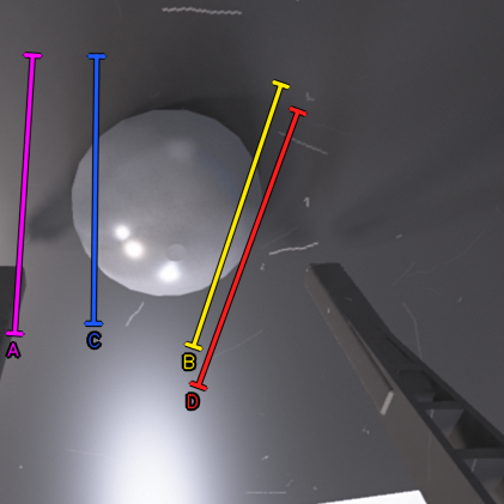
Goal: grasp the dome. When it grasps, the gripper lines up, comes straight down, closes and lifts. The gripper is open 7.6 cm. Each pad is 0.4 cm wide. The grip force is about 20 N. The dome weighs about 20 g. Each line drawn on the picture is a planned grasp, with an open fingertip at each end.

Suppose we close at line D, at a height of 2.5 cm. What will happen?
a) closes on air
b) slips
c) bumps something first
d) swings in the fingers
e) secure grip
a
